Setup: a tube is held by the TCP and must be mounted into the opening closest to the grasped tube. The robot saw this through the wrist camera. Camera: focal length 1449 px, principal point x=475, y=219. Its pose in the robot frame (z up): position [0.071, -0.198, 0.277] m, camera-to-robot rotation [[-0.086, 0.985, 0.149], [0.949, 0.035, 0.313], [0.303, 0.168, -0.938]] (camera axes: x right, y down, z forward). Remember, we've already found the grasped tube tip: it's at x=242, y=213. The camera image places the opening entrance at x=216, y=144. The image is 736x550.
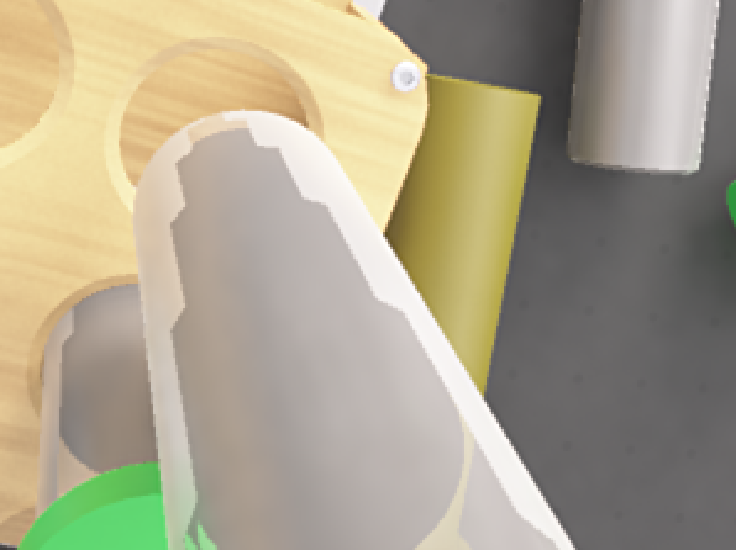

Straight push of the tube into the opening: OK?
Yes. It's lined up and straight, so guide it straight in.

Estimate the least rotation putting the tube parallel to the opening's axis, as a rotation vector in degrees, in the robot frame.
[0, 0, 0]

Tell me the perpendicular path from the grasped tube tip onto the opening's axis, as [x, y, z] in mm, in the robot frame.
[0.0, -0.3, 0.0]

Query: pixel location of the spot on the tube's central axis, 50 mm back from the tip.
x=300, y=379

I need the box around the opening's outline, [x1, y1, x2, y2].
[119, 51, 310, 233]

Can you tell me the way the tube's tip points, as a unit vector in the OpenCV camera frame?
[-0.25, -0.31, 0.92]

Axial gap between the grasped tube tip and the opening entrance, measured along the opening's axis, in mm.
32.5 mm

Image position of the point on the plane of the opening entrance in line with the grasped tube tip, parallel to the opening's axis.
x=218, y=144

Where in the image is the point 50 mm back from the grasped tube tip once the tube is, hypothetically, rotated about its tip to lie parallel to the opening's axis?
x=300, y=379

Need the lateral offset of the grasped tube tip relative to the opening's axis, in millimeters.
0.3 mm
